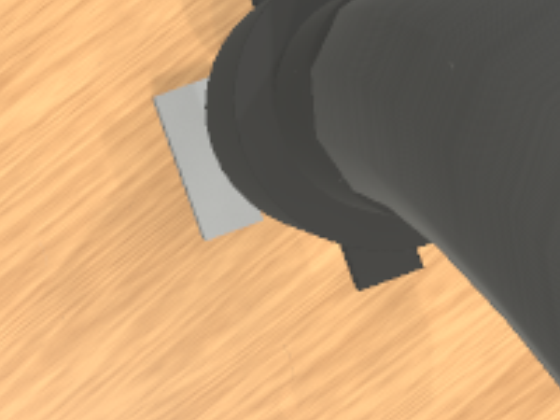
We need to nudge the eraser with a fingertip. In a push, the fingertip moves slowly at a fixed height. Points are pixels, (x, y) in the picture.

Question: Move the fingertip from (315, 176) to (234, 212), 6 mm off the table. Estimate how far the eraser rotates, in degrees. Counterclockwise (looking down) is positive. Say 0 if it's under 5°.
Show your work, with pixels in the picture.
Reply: In the picture, it goes mostly left.
The center of mass is at (206, 158).
The push's line passes below the center of mass.
Pushing left, below the center of mass, turns it clockwise.
Answer: -25
